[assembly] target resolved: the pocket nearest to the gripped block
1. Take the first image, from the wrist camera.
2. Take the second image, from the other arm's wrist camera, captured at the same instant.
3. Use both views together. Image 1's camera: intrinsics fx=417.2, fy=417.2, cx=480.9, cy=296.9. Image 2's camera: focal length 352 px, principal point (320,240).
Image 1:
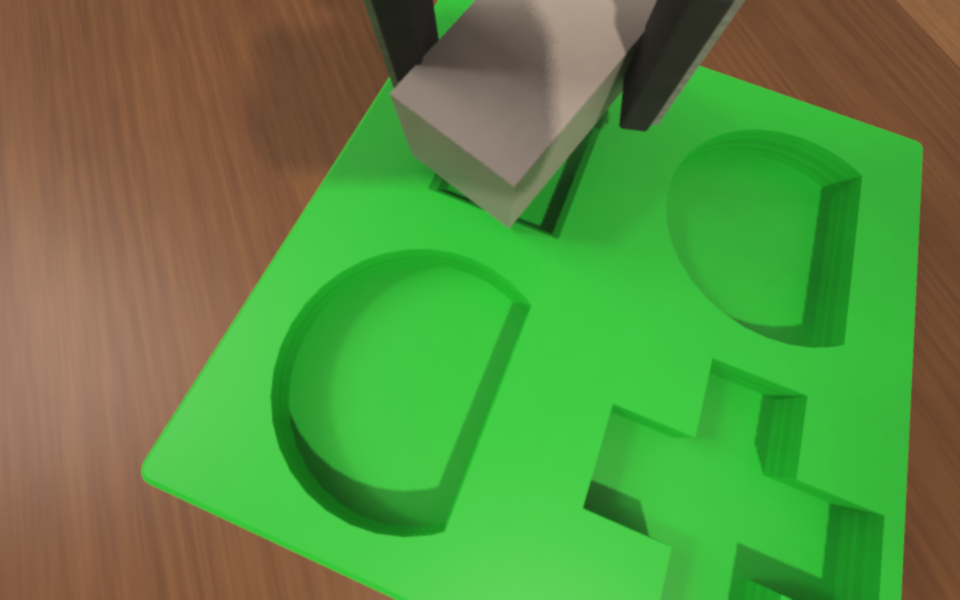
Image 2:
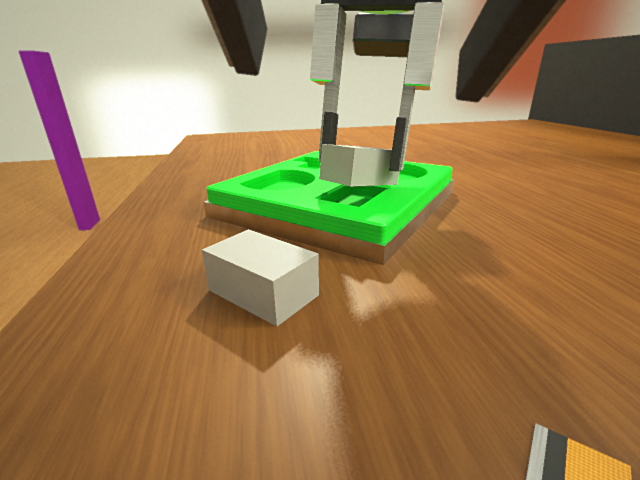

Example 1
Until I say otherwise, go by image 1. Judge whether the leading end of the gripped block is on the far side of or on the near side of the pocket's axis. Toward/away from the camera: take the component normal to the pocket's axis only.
near side

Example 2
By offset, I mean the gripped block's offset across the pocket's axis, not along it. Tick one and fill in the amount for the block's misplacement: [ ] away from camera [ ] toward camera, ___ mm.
Toward camera, 2.4 mm

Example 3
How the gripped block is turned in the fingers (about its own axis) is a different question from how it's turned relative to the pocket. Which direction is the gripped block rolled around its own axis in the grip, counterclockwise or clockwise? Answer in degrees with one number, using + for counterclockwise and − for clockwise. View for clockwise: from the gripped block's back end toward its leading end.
-31

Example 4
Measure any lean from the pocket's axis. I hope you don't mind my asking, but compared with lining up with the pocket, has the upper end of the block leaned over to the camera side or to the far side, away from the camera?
Camera side

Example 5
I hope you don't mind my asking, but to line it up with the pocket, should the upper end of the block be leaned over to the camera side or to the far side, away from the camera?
Far side

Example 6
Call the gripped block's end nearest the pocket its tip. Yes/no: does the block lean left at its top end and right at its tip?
yes

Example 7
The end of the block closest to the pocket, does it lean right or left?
It leans right.

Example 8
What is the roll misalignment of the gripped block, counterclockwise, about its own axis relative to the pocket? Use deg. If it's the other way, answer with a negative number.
-17

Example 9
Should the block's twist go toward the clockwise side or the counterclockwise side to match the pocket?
counterclockwise

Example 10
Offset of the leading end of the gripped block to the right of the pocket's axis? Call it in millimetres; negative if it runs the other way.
-3.0

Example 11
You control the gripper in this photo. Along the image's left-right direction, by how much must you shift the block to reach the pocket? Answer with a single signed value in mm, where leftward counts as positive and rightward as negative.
-3.0 mm

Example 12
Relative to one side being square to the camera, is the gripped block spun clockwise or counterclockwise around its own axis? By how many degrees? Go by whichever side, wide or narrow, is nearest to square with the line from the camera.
clockwise, 31°
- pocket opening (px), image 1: (528,133)
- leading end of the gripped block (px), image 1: (521,118)
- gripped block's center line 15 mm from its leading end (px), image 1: (526,84)
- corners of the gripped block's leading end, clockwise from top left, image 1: (533,17), (629,83), (508,228), (412,155)
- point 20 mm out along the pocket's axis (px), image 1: (541,81)
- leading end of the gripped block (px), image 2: (359,182)
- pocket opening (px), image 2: (354,191)
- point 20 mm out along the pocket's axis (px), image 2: (355,167)
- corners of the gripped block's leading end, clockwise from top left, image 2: (319,179), (365,178), (397,184), (350,186)
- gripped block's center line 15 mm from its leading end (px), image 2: (361,163)
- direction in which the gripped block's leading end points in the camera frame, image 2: [-0.09, 0.95, 0.29]
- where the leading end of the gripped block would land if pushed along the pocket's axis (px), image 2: (358,191)
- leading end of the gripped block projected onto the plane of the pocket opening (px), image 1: (517,137)

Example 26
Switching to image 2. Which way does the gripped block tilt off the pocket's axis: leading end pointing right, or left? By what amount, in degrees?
left, 5°
